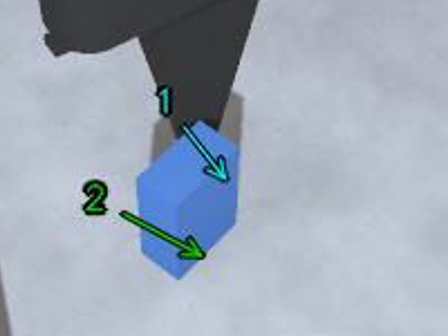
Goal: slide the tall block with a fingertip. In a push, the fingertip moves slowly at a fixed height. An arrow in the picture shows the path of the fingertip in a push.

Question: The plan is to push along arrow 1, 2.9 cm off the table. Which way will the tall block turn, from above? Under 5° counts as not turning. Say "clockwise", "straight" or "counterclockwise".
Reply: clockwise
